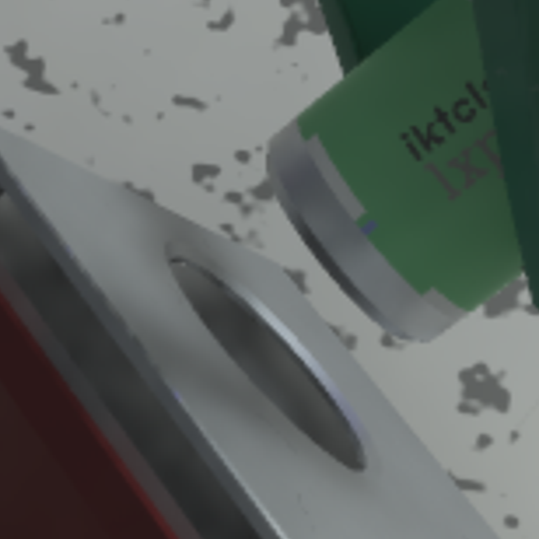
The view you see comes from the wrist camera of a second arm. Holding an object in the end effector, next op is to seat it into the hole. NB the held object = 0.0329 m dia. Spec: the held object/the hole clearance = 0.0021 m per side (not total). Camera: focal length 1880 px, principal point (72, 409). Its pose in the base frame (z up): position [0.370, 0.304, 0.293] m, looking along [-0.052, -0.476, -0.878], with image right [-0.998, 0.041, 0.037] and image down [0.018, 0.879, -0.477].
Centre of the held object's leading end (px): (339, 248)
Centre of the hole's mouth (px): (274, 357)
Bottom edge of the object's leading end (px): (409, 337)
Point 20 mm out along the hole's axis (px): (390, 253)
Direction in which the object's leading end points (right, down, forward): [-0.73, 0.58, 0.36]
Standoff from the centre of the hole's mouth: 0.016 m
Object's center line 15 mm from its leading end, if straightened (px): (428, 167)
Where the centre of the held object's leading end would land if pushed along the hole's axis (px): (248, 331)

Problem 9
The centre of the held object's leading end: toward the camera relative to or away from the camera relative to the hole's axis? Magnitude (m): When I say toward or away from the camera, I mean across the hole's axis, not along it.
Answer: Can't tell exactly from this view: somewhere between 0.003 m toward and 0.007 m away. A closer look or another angle would help.

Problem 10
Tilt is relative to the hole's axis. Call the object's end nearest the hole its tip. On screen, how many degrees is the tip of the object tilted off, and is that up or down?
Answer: 4°, up

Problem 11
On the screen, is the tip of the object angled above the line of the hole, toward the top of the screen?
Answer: Yes

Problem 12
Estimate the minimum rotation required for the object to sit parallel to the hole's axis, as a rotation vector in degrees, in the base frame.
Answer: [4, 0, 4]

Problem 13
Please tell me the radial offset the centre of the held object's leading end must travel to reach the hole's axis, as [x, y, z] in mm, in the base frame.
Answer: [-3.6, 2.4, -2.6]

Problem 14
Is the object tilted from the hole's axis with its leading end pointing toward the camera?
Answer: No
